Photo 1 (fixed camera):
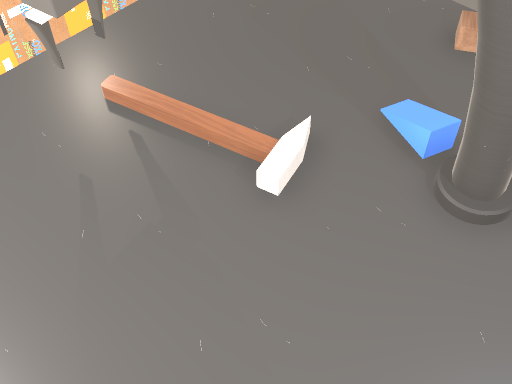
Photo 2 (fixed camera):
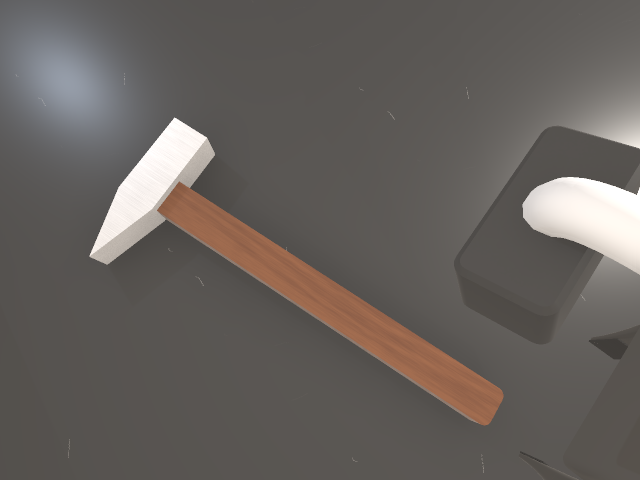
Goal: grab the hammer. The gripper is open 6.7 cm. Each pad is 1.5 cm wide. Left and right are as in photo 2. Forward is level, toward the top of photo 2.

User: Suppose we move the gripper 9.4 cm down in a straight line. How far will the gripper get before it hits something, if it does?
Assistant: About 7.3 cm
